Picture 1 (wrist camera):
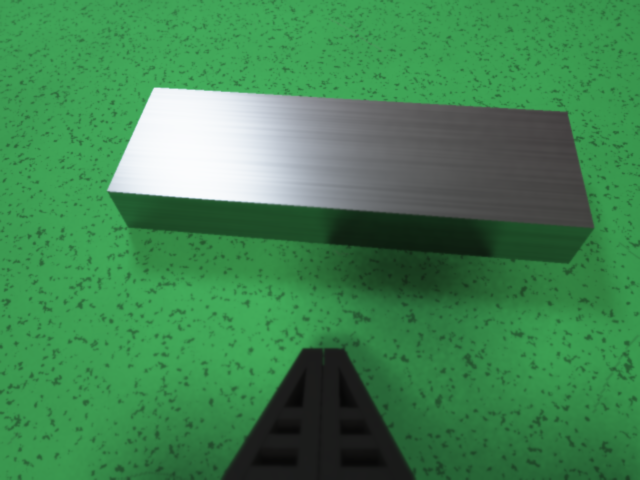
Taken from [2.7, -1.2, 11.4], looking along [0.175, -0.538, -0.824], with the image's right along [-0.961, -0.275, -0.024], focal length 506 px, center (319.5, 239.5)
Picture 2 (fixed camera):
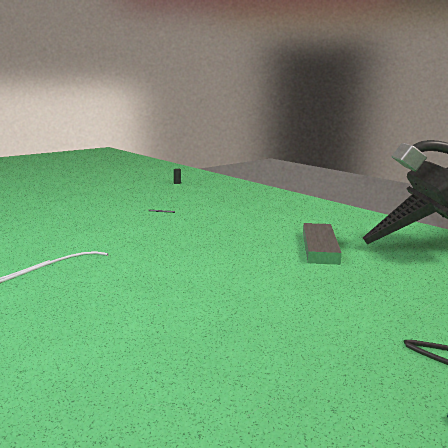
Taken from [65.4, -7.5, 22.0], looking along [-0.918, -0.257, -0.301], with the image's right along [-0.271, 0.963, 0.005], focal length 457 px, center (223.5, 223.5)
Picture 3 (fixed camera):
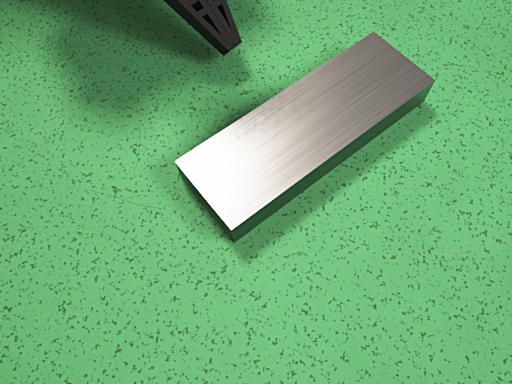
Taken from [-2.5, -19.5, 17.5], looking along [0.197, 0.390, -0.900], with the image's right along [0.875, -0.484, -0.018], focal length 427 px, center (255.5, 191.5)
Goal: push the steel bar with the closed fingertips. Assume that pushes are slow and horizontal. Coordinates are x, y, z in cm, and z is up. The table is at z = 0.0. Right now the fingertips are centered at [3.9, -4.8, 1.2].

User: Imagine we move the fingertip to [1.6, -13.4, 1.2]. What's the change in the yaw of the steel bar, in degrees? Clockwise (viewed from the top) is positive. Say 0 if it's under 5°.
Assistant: -34
